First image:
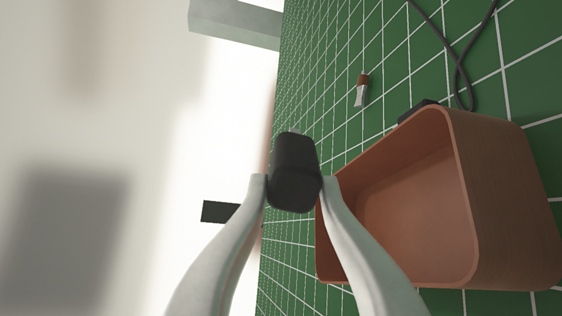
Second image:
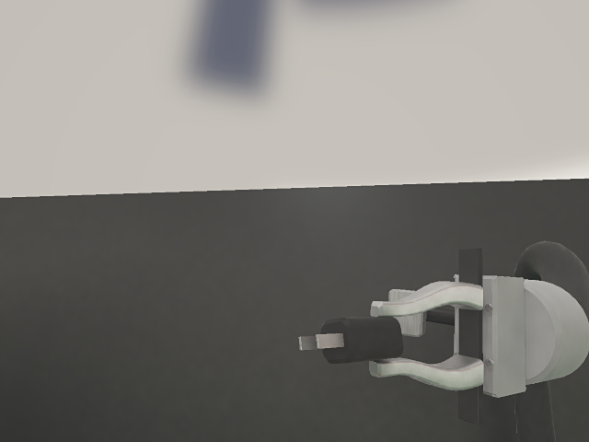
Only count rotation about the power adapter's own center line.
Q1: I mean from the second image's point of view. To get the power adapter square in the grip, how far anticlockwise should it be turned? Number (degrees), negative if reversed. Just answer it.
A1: -13
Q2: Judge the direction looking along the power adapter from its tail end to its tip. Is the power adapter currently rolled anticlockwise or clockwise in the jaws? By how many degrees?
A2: Clockwise, 13 deg
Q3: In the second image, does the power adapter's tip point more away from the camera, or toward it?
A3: Toward
